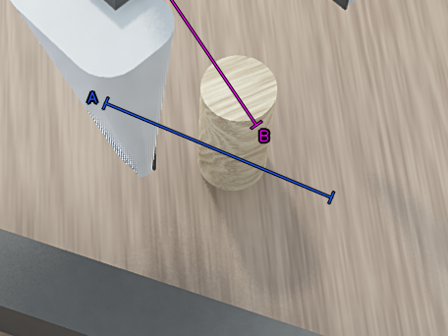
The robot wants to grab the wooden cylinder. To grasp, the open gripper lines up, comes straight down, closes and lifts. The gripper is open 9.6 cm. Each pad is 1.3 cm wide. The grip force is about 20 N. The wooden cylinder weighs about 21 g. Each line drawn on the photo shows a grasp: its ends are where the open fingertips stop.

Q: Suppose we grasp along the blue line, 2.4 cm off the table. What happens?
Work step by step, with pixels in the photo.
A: Open fingertips: (105, 103) and (331, 197)
Way in: clear.
The fingers overlap it by 3.3 cm from their tips.
Width at the pads: 2.6 cm
Once gripped, the pads press on it about 25° from head-on.
Weight: about 21 g
Center of mass: (235, 125), 1.0 cm horizontally from the middle of where it's gripped
The pads can hold that.
Answer: It's held firmly, and lifts cleanly.
